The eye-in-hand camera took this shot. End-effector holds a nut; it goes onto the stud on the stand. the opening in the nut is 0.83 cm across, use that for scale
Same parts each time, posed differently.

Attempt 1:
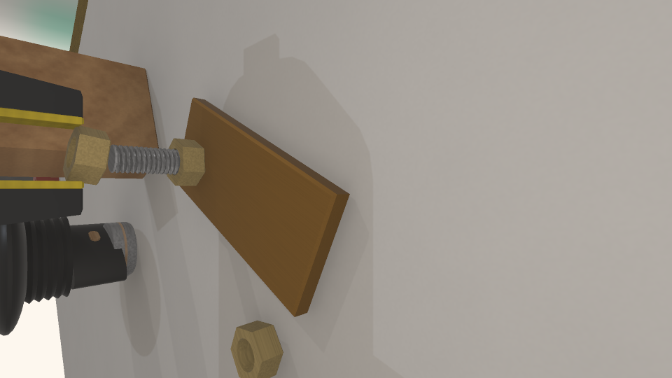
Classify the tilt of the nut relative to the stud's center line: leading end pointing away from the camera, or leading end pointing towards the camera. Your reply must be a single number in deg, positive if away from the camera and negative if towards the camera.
0
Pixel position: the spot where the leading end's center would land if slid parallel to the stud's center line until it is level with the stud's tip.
(111, 158)
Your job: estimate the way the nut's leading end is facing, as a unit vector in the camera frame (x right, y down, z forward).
[0.67, 0.16, 0.73]
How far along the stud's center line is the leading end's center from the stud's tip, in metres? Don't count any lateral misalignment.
0.002 m

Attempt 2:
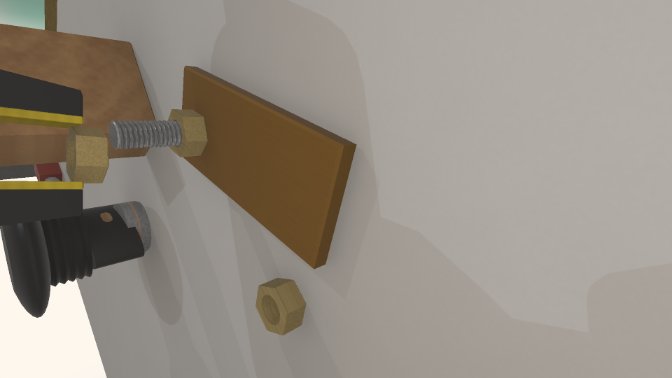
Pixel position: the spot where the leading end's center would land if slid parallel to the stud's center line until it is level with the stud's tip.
(115, 155)
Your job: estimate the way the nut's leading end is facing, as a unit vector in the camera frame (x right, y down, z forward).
[0.69, 0.00, 0.73]
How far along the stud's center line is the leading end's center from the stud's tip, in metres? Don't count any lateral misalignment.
0.003 m

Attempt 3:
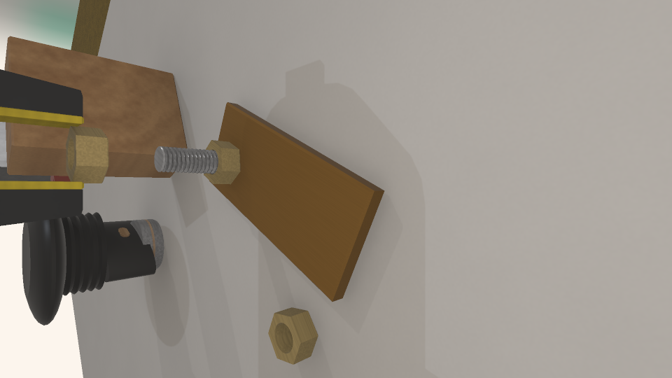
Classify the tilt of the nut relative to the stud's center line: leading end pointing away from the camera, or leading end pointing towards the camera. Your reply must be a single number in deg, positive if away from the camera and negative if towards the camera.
0
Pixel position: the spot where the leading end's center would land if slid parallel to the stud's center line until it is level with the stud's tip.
(158, 159)
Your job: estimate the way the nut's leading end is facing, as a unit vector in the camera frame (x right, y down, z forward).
[0.69, 0.00, 0.73]
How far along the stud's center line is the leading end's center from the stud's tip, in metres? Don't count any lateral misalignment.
0.014 m

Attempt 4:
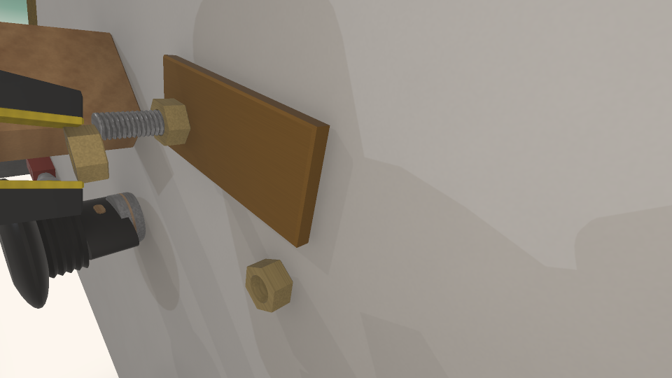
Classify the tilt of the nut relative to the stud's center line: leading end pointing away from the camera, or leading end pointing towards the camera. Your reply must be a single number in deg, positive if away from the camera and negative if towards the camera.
-7
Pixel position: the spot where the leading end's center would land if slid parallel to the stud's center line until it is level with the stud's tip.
(107, 151)
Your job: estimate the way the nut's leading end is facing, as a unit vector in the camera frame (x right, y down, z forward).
[0.75, -0.22, 0.62]
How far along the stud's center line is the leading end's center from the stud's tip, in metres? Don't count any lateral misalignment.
0.001 m

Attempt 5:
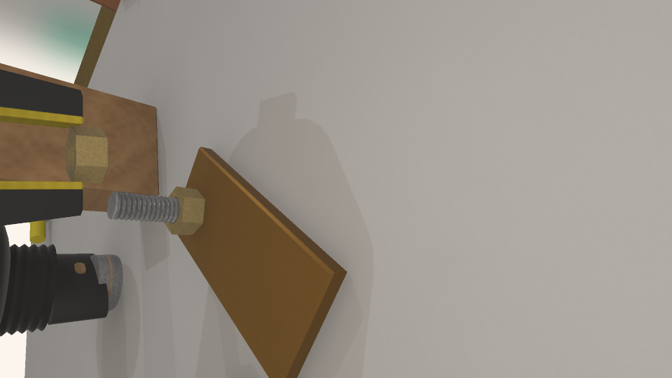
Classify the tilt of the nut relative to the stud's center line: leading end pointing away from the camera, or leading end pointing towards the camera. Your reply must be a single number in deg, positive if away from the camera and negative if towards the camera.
-1
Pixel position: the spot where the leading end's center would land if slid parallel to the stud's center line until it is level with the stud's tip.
(118, 158)
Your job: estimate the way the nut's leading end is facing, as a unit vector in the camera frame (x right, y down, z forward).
[0.69, 0.00, 0.73]
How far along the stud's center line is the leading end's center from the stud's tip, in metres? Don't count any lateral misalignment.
0.004 m

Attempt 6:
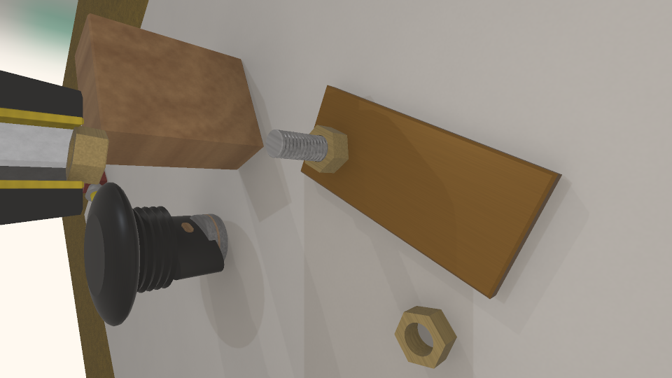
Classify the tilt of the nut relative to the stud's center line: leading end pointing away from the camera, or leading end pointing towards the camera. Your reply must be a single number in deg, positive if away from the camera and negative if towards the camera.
-5
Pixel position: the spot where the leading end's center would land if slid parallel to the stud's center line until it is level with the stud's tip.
(215, 163)
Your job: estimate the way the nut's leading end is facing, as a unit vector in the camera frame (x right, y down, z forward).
[0.73, 0.12, 0.68]
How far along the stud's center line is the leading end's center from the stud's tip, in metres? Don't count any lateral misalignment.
0.032 m

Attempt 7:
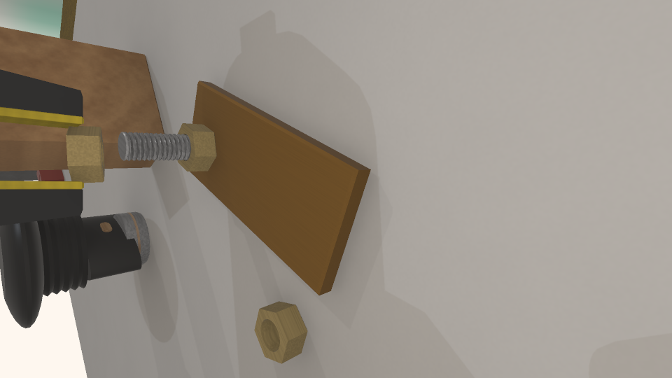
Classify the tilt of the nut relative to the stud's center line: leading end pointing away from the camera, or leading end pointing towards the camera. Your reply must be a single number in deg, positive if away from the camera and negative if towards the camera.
-15
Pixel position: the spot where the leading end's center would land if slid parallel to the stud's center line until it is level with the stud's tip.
(119, 154)
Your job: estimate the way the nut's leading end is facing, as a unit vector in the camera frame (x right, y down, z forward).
[0.86, -0.05, 0.52]
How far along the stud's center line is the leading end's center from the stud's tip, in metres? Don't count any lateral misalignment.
0.004 m

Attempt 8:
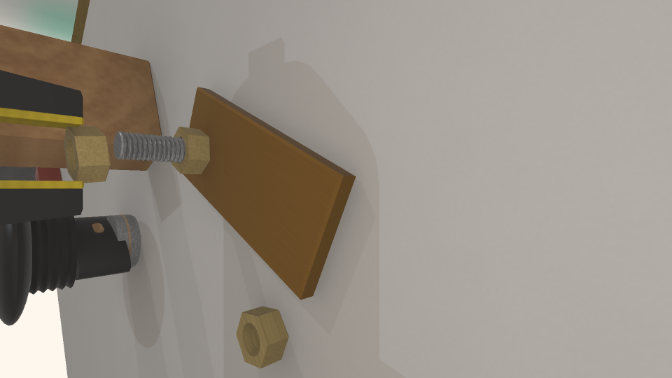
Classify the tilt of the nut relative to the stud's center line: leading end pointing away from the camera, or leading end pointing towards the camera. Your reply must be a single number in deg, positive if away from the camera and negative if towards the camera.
+2
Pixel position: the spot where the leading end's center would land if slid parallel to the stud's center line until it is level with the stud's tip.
(116, 154)
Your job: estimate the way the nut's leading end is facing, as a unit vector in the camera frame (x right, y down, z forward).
[0.66, -0.11, 0.74]
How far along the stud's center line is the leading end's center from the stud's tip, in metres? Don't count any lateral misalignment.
0.003 m
